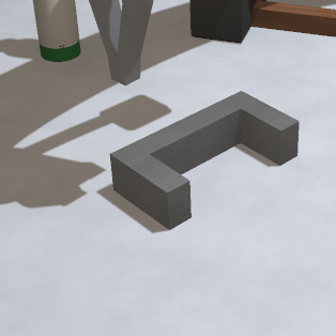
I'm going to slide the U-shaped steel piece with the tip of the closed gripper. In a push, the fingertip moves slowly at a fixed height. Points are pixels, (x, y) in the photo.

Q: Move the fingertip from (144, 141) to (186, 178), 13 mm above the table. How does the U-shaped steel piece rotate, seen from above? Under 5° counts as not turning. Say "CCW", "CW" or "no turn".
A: CCW
